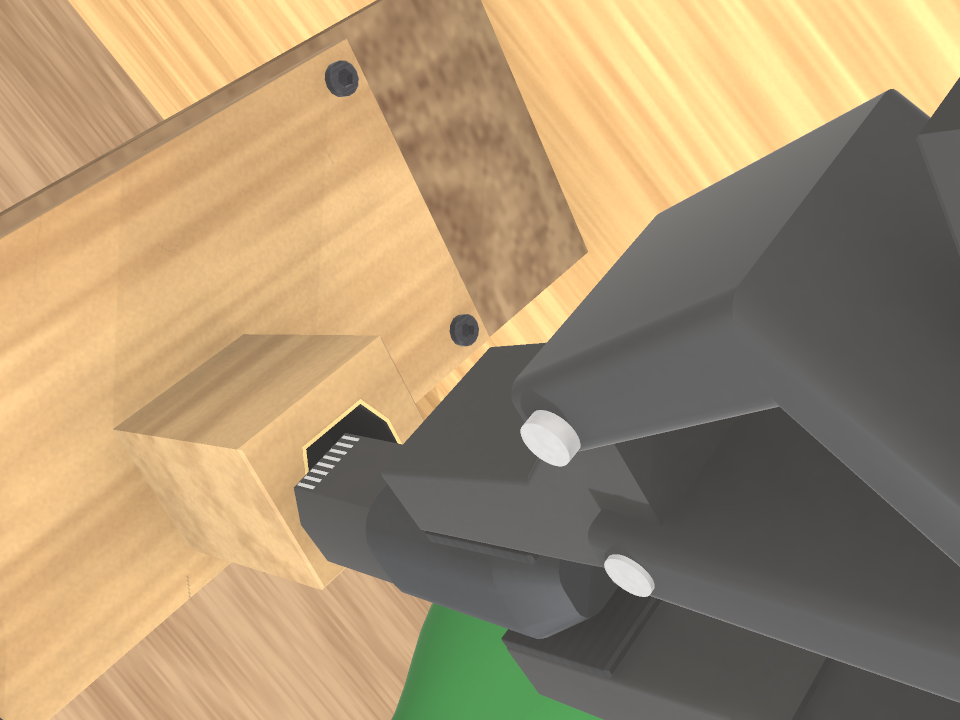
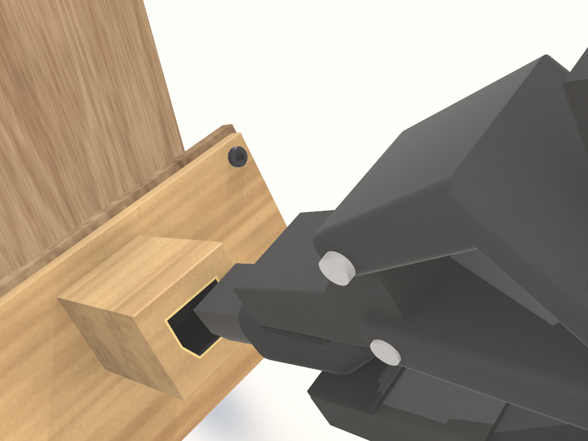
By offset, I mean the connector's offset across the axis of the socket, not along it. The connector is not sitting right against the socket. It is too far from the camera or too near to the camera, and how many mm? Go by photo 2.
Too far from the camera, by 3 mm.
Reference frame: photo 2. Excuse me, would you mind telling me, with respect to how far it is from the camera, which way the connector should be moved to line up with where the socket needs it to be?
Nearer the camera
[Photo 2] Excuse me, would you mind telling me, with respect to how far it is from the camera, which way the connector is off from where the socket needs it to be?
Too far from the camera
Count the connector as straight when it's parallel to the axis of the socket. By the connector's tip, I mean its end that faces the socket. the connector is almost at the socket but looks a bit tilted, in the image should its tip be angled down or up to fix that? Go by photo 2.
its tip should be angled up.
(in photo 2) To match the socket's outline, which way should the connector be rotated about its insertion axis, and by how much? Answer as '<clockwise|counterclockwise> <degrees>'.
clockwise 7
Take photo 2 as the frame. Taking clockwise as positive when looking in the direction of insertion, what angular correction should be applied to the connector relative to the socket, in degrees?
7°
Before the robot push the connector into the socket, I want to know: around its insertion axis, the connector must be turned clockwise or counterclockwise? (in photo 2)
Clockwise
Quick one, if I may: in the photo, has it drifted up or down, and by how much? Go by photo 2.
Up, 4 mm
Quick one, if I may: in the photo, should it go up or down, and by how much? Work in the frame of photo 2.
Down, 4 mm
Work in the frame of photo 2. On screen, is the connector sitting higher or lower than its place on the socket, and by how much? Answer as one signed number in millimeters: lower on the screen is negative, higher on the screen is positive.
+4 mm
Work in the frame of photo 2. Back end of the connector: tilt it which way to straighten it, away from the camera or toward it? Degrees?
Away from the camera, 3°
